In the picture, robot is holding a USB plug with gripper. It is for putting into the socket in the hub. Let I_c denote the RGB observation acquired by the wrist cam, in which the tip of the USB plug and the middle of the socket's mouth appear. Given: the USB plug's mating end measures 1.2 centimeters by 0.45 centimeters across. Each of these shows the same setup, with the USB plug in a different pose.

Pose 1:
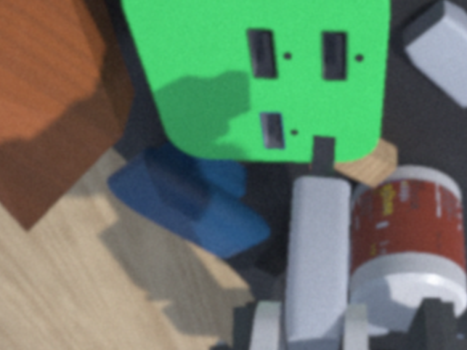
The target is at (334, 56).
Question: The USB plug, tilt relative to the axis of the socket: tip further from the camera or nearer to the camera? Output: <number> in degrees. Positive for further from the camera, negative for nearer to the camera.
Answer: -2

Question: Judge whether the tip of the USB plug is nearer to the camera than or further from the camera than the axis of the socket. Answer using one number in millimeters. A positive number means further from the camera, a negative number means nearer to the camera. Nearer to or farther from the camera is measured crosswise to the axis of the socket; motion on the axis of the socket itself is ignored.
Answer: 0

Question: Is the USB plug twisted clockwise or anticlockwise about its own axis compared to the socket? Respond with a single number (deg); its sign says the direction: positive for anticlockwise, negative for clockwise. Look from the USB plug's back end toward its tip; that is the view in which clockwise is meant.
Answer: -5

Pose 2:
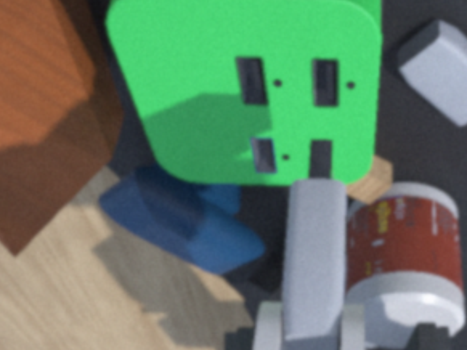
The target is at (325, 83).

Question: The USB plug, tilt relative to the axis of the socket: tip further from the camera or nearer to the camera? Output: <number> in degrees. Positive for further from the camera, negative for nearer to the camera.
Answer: 0

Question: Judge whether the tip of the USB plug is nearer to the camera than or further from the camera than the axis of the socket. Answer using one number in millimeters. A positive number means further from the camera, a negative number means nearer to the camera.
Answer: 0

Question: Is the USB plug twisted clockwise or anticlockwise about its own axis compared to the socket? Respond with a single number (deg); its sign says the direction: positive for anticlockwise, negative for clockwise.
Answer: 0

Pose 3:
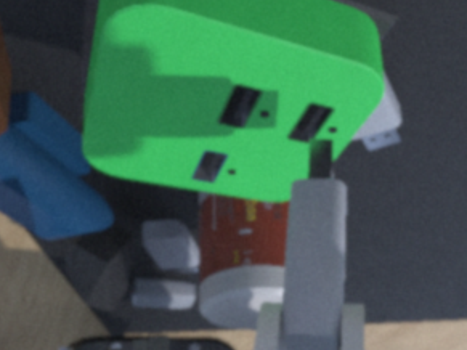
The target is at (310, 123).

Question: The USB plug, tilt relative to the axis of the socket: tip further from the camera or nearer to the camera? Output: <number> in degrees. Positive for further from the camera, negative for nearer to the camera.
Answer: 8

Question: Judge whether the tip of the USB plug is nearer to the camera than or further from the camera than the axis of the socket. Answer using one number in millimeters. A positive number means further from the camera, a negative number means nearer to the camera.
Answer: -6

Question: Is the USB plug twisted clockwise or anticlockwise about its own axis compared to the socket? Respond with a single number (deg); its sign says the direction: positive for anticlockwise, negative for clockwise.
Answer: 26

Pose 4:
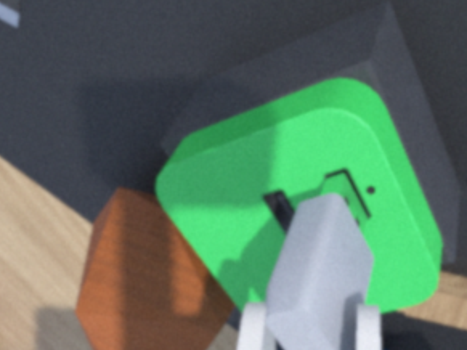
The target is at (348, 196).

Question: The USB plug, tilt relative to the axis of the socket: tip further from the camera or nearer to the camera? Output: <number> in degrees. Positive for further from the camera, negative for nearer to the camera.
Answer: 0

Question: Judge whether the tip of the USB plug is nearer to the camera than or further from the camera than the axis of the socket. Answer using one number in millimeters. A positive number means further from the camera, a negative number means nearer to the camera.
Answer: 0

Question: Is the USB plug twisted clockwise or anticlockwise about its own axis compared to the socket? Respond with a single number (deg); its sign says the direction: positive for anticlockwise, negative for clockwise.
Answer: 0

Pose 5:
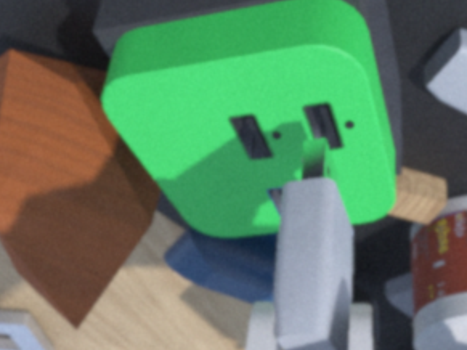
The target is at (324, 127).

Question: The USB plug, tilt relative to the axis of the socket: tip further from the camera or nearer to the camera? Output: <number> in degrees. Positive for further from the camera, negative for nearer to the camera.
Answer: 0

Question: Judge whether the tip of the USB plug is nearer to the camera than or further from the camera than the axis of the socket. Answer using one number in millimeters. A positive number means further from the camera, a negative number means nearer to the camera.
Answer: 0

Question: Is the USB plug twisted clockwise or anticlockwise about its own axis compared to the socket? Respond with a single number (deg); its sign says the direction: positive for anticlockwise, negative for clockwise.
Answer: 0

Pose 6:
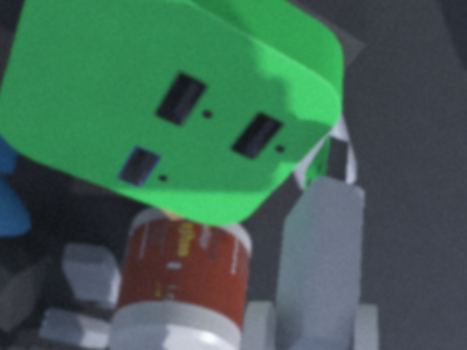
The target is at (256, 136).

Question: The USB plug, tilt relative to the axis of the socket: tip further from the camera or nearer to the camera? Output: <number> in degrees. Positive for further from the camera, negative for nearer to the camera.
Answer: -2

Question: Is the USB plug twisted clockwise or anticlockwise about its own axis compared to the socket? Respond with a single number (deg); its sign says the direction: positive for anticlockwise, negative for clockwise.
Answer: 11
